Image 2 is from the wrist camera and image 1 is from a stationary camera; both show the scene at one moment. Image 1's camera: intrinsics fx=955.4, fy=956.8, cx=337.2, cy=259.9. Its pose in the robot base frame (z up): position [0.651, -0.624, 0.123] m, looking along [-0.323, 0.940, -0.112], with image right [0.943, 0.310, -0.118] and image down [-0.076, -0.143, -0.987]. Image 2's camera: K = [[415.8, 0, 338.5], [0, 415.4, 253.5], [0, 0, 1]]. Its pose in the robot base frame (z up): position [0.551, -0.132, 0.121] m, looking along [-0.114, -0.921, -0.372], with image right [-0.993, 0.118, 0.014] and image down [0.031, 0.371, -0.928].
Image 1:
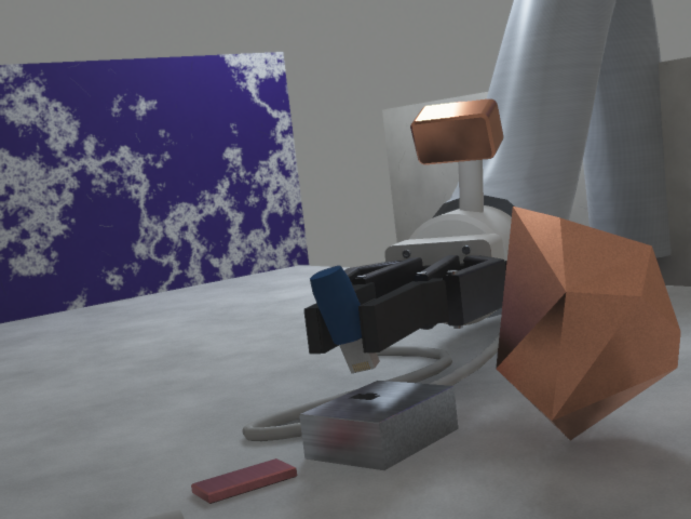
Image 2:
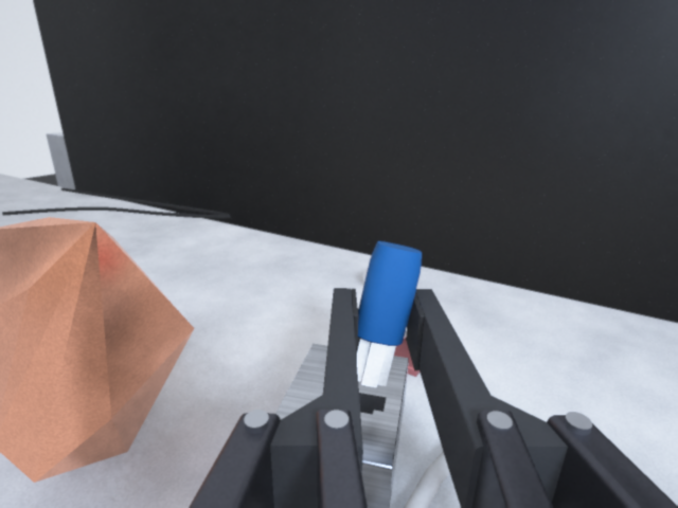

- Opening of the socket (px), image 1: [364, 396]
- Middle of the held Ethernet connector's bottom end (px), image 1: [365, 367]
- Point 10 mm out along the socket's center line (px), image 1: [362, 374]
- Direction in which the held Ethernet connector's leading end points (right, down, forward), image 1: [0.38, 0.90, 0.21]
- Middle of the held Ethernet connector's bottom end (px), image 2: [367, 378]
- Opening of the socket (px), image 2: [367, 401]
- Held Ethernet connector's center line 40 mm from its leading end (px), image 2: [395, 263]
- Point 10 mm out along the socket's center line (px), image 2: [368, 377]
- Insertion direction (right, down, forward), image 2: [-0.01, 0.93, 0.37]
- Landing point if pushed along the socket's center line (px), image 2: [365, 407]
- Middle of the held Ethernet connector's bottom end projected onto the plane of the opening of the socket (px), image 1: [369, 395]
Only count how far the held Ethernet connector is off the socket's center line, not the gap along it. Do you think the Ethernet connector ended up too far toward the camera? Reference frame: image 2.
Yes
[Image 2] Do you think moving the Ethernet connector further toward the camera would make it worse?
Yes
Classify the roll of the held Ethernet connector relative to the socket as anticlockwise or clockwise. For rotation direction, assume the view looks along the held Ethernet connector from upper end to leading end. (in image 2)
Anticlockwise
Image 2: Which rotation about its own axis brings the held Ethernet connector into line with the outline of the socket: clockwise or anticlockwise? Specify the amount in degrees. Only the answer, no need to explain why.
Clockwise, 14 degrees
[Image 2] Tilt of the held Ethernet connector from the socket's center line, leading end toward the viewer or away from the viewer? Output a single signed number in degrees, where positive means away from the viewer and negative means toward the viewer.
-13
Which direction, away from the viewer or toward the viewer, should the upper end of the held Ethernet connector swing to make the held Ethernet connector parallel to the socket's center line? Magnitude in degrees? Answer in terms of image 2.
Toward, 13 degrees
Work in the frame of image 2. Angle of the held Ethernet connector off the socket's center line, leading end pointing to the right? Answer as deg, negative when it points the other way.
-10
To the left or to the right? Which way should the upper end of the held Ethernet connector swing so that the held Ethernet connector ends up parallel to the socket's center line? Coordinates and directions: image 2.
Left
